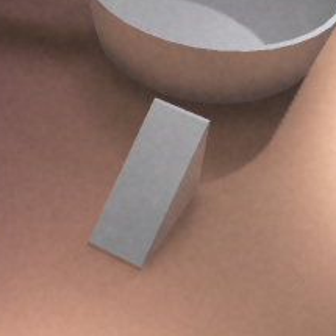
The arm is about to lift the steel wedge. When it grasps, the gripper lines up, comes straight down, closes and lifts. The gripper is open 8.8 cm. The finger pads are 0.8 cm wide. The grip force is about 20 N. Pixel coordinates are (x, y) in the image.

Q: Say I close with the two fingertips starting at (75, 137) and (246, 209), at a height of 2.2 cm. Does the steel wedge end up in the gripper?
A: Yes
